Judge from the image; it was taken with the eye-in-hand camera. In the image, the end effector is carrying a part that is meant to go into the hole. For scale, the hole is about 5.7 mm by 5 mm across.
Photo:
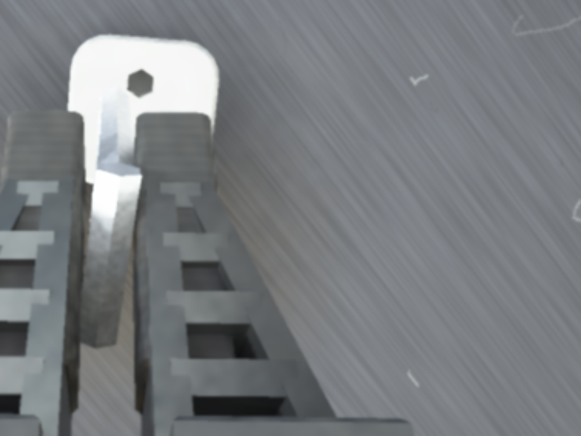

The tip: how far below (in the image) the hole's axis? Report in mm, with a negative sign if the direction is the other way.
2
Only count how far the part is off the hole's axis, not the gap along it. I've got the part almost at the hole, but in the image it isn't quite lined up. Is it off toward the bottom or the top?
bottom
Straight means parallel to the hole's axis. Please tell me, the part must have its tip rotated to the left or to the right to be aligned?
To the right.
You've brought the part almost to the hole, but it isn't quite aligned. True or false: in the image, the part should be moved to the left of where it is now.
False
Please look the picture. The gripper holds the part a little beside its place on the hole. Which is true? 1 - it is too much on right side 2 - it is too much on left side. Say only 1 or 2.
2
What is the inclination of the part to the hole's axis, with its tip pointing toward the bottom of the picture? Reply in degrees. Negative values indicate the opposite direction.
-7
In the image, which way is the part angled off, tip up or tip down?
Tip up
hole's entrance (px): (140, 83)
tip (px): (114, 100)
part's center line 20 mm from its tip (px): (114, 130)
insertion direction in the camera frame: [0.04, -0.16, 0.99]
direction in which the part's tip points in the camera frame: [0.00, -0.28, 0.96]
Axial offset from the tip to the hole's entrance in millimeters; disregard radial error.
Unclear from nearly end-on: about 7 to 21 mm. A look from the side would settle it.
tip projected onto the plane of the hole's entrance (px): (117, 92)
